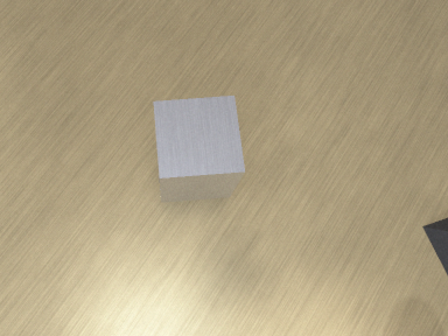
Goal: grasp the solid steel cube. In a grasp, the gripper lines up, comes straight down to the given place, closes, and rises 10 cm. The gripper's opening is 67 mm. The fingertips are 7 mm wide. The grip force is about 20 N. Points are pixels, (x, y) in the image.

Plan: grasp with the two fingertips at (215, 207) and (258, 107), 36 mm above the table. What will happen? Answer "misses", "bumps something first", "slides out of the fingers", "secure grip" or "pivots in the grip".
slides out of the fingers
